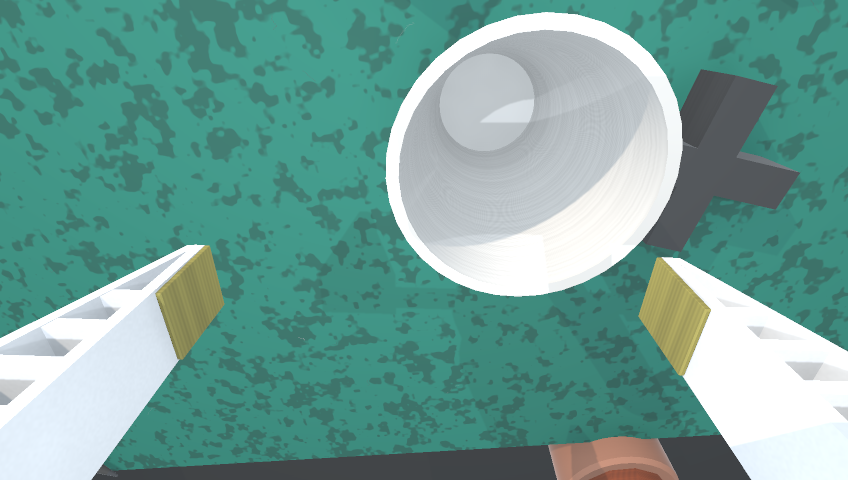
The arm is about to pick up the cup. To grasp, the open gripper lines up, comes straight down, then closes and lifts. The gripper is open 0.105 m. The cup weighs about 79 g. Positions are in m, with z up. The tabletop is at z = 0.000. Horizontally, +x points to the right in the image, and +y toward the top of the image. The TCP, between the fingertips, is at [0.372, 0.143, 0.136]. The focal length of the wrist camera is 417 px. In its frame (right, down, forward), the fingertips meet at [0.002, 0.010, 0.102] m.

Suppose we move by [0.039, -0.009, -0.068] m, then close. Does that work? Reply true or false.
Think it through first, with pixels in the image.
Open fingertips: [399, 203] and [665, 210]
Their height above the table: 0.068 m
Way in: clear.
The fingers overlap it by 0.046 m from their tips.
They meet a corner or a slope.
That's too steep for friction to hold.
Answer: false
